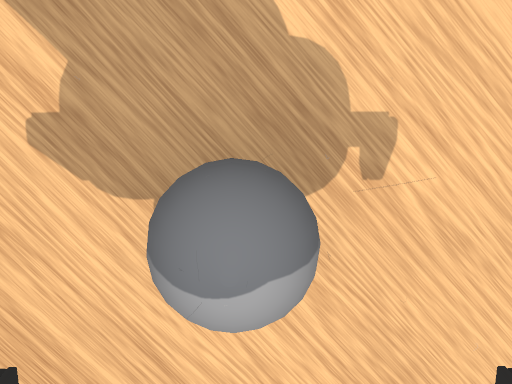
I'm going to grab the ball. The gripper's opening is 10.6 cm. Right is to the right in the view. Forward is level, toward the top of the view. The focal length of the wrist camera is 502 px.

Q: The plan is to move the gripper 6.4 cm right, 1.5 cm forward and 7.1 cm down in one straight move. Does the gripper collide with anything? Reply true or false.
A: true

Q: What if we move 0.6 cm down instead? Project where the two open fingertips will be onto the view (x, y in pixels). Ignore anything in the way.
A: (30, 364) and (482, 363)

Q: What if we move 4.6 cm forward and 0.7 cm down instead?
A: (10, 168) and (503, 167)

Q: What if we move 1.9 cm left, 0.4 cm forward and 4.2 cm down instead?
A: (18, 283) and (367, 283)
